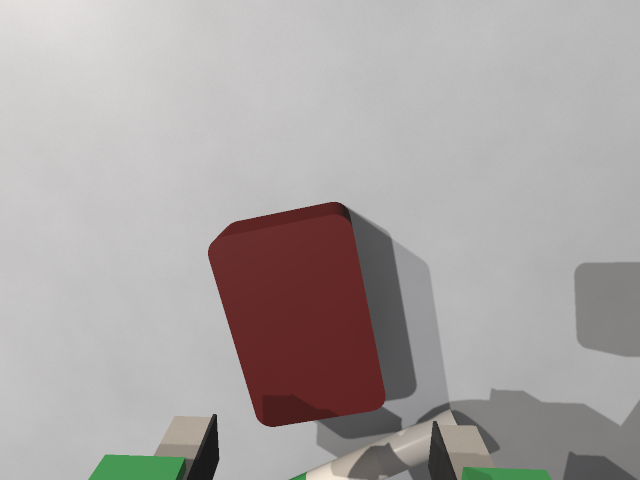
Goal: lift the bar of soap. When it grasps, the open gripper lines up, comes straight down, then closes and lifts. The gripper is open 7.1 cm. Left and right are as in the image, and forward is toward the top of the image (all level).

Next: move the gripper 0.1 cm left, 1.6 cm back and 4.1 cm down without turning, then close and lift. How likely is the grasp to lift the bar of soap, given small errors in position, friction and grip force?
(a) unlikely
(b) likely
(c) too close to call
c
